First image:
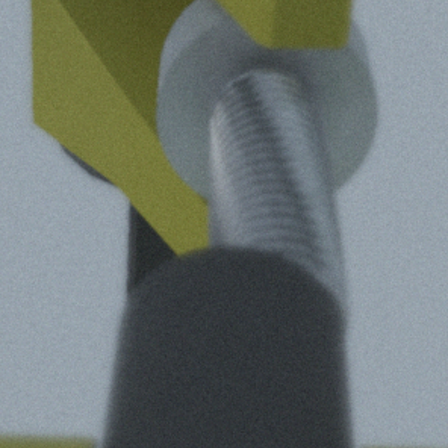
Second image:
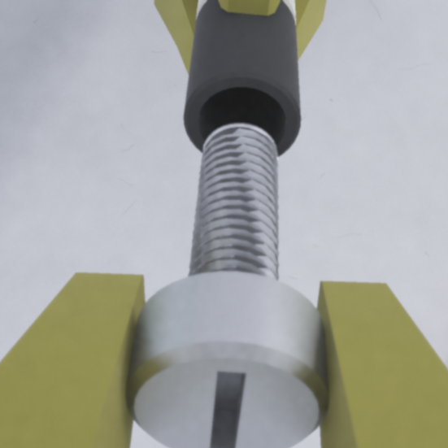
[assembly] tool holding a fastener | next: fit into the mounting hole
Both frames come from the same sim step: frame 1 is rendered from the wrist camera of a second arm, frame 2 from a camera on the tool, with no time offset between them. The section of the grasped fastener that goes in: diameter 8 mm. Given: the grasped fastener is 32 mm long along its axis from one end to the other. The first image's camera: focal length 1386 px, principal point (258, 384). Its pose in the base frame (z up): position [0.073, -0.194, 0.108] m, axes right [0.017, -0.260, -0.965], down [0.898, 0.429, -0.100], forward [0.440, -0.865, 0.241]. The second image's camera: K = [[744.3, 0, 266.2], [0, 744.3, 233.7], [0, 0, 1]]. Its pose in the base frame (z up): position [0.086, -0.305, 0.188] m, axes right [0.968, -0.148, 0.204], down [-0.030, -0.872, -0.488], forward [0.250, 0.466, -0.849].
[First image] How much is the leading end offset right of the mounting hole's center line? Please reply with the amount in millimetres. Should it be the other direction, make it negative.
2.6

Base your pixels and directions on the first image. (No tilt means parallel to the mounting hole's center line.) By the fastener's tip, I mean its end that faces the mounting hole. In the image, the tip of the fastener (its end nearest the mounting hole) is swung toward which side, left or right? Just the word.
right

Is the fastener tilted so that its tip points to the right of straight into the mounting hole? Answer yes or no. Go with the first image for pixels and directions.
yes

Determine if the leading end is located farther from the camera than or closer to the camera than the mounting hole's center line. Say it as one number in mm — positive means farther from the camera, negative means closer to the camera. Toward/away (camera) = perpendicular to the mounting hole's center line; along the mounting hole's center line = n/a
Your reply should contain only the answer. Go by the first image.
0.1

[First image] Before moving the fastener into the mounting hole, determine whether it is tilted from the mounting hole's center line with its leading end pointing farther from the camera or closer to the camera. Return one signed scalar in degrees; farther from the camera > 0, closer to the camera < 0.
1
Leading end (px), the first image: (280, 325)
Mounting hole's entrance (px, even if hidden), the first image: (232, 337)
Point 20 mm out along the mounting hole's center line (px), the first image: (238, 159)
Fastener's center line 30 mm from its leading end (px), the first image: (265, 81)
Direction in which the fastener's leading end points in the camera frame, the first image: [0.02, 0.62, -0.79]
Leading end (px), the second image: (240, 151)
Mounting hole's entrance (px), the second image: (242, 124)
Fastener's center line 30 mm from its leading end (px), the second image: (227, 395)
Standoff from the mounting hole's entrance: 1.3 mm
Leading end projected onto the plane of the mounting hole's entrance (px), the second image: (240, 143)
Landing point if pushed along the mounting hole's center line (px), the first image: (280, 339)

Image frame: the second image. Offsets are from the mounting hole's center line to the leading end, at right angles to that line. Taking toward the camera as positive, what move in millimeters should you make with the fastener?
2.6 mm

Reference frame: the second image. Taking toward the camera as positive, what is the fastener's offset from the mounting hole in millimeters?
-2.6 mm
